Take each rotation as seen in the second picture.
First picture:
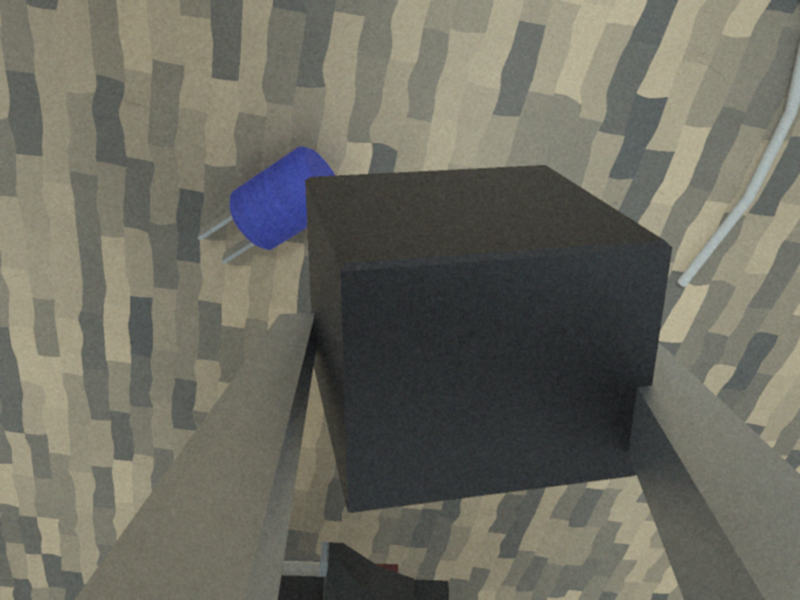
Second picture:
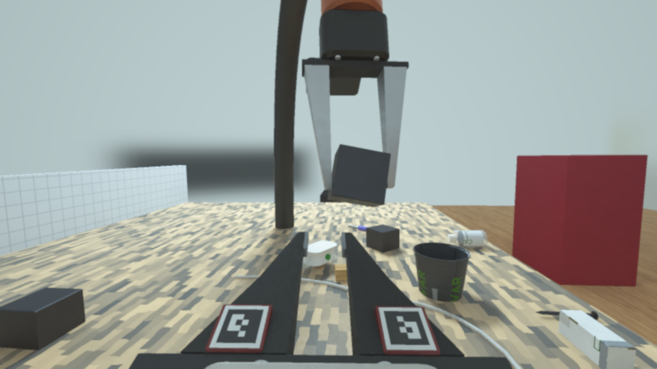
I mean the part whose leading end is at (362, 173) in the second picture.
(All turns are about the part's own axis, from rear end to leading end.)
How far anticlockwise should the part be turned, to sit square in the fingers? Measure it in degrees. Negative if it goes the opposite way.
12
